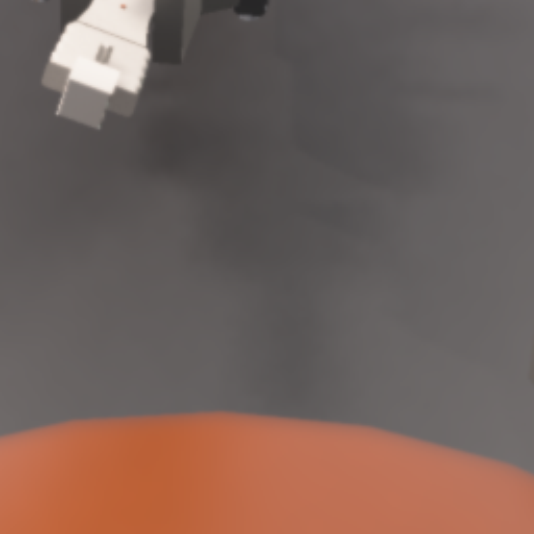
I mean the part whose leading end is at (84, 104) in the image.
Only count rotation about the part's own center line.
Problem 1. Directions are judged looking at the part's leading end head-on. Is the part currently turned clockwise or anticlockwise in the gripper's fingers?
clockwise
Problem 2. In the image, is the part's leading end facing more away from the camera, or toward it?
toward
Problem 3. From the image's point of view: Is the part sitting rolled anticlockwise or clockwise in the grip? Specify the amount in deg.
17° clockwise
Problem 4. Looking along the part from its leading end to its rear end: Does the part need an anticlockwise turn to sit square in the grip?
yes
